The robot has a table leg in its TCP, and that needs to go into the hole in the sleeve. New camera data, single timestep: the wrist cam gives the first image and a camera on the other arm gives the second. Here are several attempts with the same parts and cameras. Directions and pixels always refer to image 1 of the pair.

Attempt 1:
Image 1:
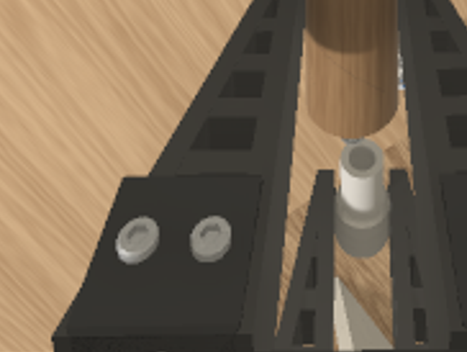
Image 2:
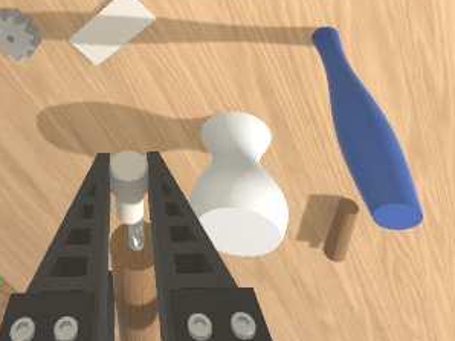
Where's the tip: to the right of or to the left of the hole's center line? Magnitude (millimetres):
2 mm left
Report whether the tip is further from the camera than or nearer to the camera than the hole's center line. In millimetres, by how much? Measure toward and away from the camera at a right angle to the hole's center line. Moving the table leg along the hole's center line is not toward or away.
0 mm
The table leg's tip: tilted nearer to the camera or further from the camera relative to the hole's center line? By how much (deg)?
2 degrees further

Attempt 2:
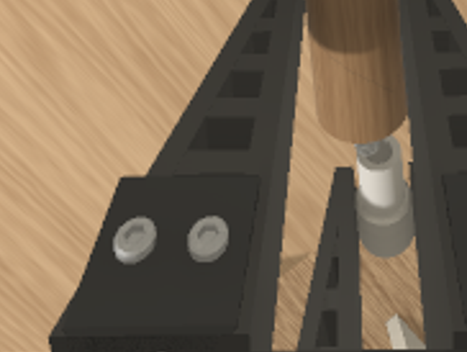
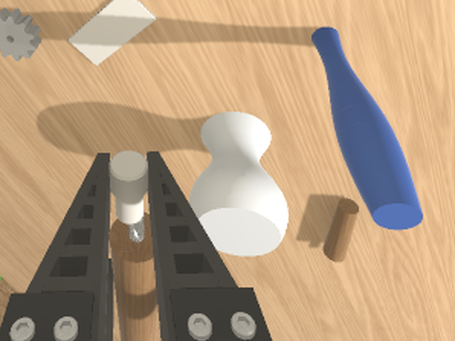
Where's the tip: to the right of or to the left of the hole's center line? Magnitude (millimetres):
2 mm left
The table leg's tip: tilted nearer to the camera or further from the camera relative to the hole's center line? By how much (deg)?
0 degrees

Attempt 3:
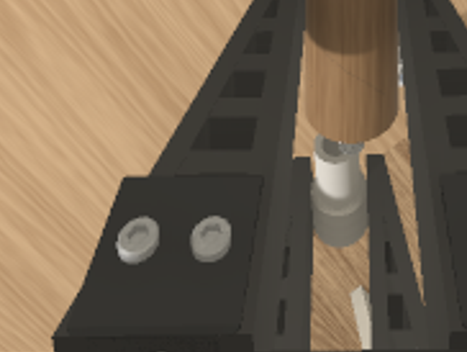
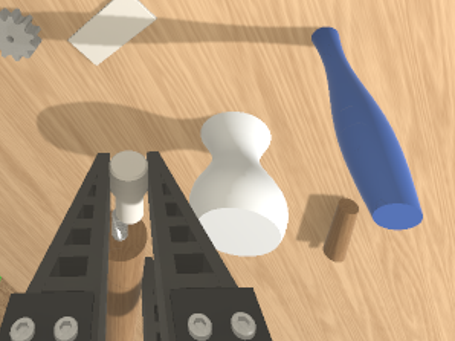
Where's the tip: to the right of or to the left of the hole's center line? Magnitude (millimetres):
3 mm right
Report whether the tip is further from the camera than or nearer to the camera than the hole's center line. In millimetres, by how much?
1 mm nearer
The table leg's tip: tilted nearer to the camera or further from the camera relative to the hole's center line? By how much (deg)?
1 degree nearer

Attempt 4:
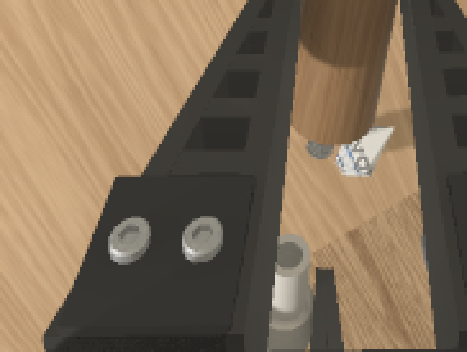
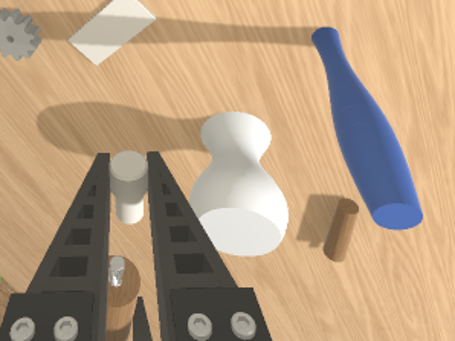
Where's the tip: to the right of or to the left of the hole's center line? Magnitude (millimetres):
5 mm right
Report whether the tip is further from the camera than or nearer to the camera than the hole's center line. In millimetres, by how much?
0 mm
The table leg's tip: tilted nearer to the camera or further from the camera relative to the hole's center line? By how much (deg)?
1 degree further
